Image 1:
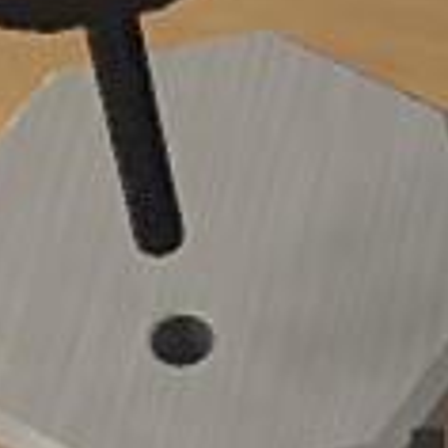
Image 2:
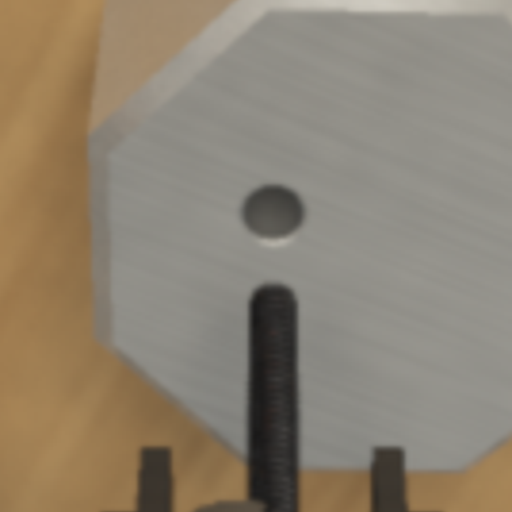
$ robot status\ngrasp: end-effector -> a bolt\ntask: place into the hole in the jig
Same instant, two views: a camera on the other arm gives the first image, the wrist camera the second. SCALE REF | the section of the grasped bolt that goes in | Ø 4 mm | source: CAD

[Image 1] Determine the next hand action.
It's lined up and straight, so slide it straight in.
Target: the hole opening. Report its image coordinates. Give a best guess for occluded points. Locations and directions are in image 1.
[182, 337]
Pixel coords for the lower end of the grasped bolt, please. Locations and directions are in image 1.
[160, 238]
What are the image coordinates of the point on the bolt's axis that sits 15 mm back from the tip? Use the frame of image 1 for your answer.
[131, 109]
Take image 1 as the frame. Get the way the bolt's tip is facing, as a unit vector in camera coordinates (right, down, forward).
[0.02, 0.47, 0.88]
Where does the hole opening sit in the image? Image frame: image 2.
[273, 215]
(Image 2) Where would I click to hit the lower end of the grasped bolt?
[273, 301]
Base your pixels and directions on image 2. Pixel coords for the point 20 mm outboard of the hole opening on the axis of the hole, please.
[273, 349]
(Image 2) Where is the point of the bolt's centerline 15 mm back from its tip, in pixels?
[273, 412]
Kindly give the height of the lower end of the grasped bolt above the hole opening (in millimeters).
13
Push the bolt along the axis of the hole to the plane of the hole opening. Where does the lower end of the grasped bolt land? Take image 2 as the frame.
[273, 215]
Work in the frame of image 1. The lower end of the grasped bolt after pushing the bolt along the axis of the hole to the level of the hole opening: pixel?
[182, 337]
